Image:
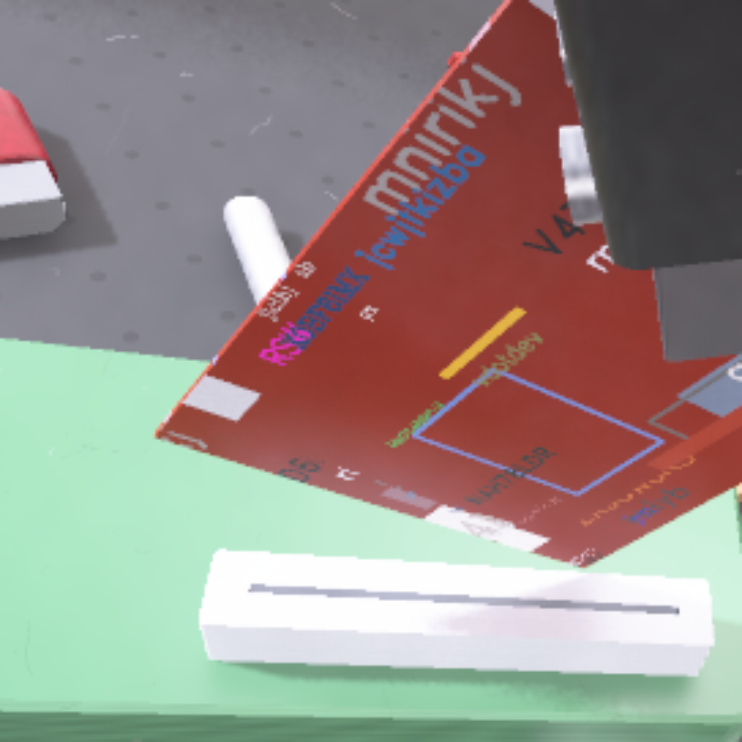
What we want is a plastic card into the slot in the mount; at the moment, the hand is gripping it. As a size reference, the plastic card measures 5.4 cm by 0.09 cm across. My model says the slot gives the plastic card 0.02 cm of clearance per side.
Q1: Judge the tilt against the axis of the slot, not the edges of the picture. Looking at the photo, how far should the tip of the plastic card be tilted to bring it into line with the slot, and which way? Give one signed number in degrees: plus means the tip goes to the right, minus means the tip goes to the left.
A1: 27°
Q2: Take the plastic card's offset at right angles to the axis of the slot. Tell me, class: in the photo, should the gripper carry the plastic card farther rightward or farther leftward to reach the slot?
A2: It should carry it farther rightward.
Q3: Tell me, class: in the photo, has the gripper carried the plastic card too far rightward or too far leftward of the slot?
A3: It has carried it too far leftward.
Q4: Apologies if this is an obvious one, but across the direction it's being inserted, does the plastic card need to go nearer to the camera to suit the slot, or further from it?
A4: nearer
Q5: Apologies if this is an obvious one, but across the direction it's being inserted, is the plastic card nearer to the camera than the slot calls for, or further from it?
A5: further
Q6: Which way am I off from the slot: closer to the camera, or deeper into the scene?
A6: Deeper into the scene.
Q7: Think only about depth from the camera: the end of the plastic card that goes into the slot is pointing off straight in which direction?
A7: Away from the camera
